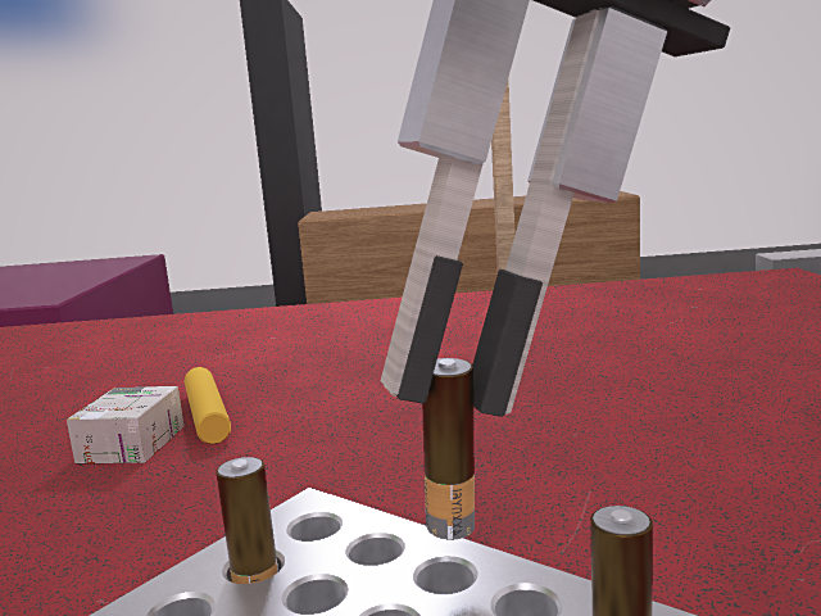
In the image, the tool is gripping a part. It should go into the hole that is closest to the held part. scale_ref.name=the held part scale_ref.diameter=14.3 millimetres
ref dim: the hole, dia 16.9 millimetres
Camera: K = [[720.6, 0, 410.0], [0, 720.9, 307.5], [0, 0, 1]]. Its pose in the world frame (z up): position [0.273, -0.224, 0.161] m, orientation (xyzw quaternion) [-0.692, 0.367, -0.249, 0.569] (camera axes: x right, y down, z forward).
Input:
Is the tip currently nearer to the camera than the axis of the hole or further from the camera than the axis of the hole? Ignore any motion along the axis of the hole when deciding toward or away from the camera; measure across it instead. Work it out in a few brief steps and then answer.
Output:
Tip at (450, 526), hole at (444, 574)
Gap along the axis ≈ 14.2 mm
Pushed straight in, it lands at (453, 569)
Its miss has a component of 4.1 px further from the camera
Scale that way ≈ 1.99 px/mm
Offset = 4.1 / 1.99 = 2.1 mm
=> Further

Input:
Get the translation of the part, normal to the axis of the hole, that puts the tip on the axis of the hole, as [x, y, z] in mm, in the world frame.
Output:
[-3.2, 0.8, 0.0]

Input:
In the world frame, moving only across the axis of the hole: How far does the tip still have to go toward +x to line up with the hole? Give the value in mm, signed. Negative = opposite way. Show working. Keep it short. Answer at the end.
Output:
Move to the right ≈ -2.5 mm, along [0.60, -0.80, 0.00]
Move further from the camera ≈ -2.1 mm, along [0.80, 0.60, 0.00]
x: -2.5 × 0.6 + -2.1 × 0.8 = -3.2 mm
=> -3.2

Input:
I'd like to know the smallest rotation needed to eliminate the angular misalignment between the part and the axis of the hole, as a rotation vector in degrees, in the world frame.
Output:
[-4, 1, 0]

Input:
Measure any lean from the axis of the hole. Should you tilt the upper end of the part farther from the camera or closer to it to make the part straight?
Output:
farther

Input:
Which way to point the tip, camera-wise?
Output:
Toward the camera.

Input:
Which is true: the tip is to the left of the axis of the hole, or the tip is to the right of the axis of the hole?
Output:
Right

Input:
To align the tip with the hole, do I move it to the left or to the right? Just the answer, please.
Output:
Left

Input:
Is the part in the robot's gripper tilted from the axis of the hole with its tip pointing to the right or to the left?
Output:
Left

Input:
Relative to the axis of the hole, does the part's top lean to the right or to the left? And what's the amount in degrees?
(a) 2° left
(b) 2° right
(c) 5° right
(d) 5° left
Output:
b
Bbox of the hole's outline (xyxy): [416, 558, 473, 592]
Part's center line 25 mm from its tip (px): (448, 449)
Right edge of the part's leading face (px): (474, 526)
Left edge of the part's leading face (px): (426, 527)
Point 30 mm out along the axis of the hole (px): (438, 480)
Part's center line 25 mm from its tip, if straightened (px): (445, 447)
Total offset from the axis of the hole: 3.3 mm
